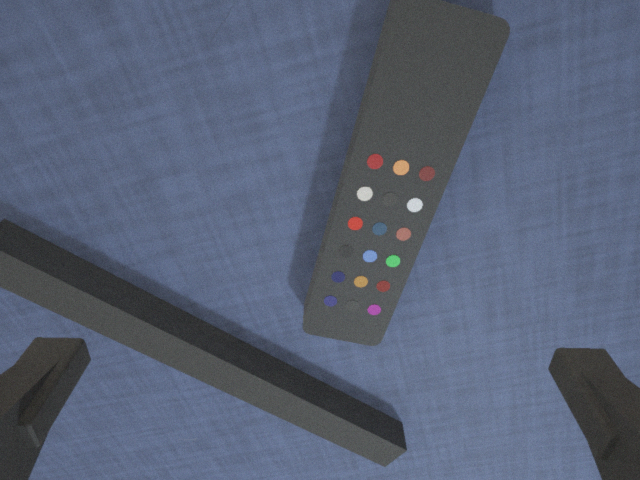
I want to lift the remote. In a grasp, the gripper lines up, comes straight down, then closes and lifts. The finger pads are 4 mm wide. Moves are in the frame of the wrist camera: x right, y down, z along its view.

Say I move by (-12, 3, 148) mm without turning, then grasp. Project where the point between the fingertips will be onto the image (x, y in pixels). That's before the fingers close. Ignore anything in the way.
(297, 290)

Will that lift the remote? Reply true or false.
false
